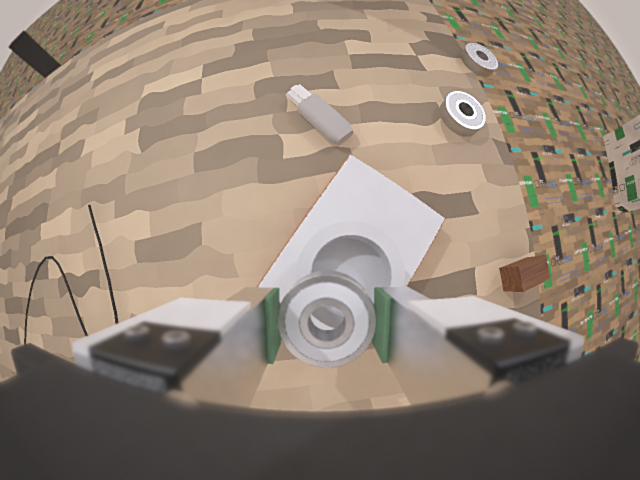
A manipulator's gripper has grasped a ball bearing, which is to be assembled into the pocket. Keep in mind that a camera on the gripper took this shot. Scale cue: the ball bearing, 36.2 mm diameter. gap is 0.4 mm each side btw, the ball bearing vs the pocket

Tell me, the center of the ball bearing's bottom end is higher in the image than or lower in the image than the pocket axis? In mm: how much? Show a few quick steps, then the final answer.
Leading end at (327, 314), pocket at (351, 275)
Gap along the axis ≈ 11.1 mm
Pushed straight in, it lands at (326, 310)
Its miss has a component of 34.9 px down in the image
Scale that way ≈ 2.23 px/mm
Offset = 34.9 / 2.23 = 15.7 mm
Answer: Lower, 15.7 mm

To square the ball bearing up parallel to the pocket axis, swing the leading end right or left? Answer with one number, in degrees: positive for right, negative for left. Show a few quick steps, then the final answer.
Leading end at (327, 314)
10 mm back along its center line: (326, 322)
If it were straight, that would be at (328, 318)
The difference has a component of 1.2 px left
At about 2.73 px/mm, that's 1.2 / 2.73 = 0.4 mm
Its tail end leans asin(0.4 / 10) = 2° that way, so its leading end points right
Answer: -2

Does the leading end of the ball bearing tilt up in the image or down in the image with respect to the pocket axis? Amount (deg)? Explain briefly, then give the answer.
Leading end at (327, 314)
10 mm back along its center line: (326, 322)
If it were straight, that would be at (328, 318)
The difference has a component of 3.8 px down in the image
At about 2.65 px/mm, that's 3.8 / 2.65 = 1.4 mm
Its tail end leans asin(1.4 / 10) = 8° that way, so its leading end points up in the image
Answer: Up, 8°

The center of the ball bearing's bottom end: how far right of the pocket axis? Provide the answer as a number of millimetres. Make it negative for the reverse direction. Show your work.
Leading end at (327, 314), pocket at (351, 275)
Gap along the axis ≈ 11.1 mm
Pushed straight in, it lands at (326, 310)
Its miss has a component of 25.2 px left
Scale that way ≈ 2.24 px/mm
Offset = 25.2 / 2.24 = 11.2 mm
Answer: -11.2
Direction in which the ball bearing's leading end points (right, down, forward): [0.05, -0.01, 1.00]
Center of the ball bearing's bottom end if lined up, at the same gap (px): (355, 275)
